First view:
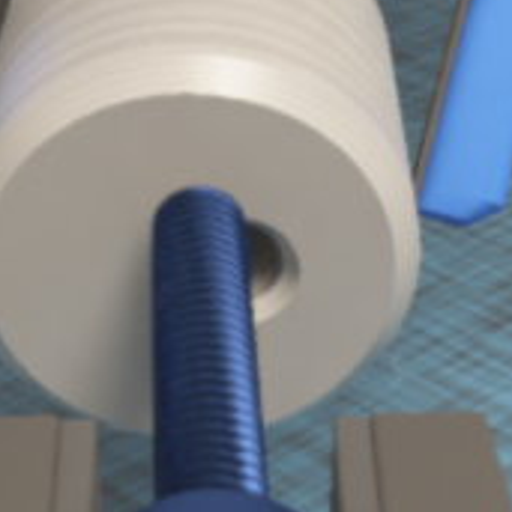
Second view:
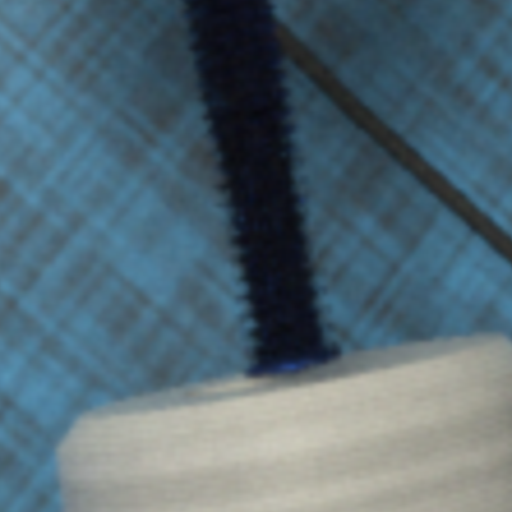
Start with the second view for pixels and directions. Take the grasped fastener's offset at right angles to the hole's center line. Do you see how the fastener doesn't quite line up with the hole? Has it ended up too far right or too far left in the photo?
It's ended up too far right.

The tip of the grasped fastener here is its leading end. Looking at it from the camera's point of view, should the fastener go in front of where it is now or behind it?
behind
